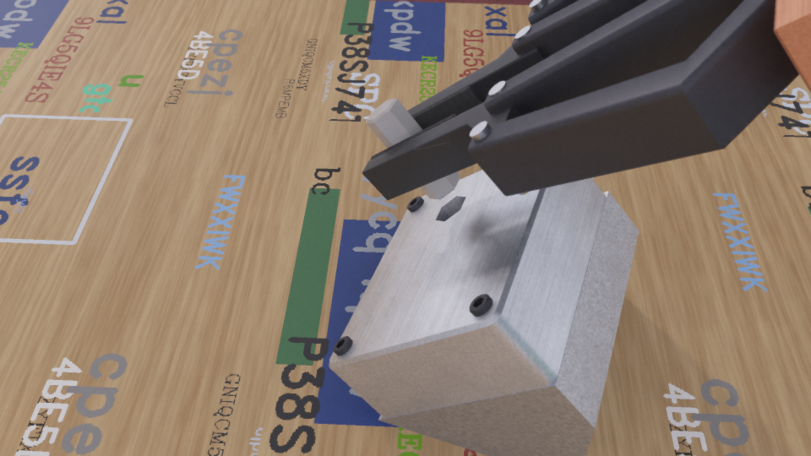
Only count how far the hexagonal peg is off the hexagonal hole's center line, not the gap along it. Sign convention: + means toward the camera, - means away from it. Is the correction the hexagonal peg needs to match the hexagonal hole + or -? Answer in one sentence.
The correction is -.

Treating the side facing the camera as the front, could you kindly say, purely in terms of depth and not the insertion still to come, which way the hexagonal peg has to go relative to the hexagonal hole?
Toward the back

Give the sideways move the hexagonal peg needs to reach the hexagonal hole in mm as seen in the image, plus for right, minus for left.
-2.7 mm

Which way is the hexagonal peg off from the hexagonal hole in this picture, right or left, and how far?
Right, 2.7 mm
